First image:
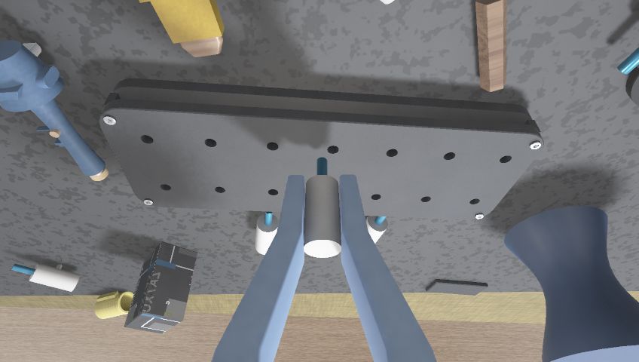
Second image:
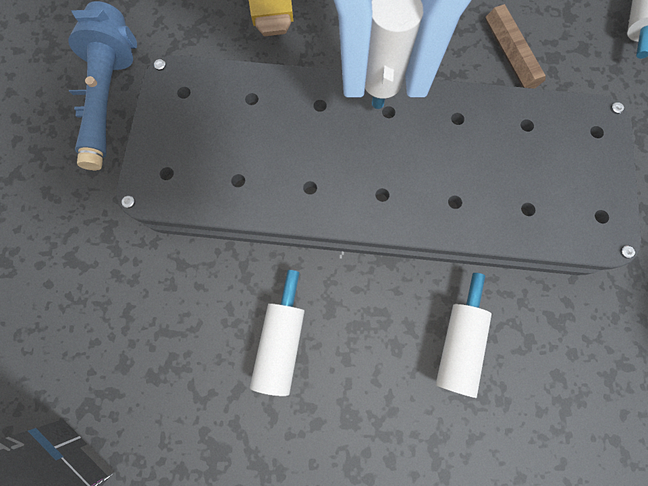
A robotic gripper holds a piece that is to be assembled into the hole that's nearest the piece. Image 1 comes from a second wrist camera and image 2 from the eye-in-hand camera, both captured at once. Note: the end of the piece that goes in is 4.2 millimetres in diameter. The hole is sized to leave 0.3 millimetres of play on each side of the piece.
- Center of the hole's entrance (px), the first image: [333, 149]
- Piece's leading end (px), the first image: [322, 160]
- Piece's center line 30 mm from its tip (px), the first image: [322, 225]
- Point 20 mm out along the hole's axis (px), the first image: [334, 189]
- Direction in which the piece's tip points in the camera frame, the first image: [0.00, -0.79, 0.62]
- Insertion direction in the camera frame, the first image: [-0.01, -0.79, 0.62]
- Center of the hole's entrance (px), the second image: [388, 112]
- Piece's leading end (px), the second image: [377, 103]
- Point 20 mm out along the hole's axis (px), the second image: [398, 75]
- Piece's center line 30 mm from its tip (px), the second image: [391, 37]
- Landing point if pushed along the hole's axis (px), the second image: [375, 112]
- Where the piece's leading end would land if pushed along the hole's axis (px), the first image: [321, 150]
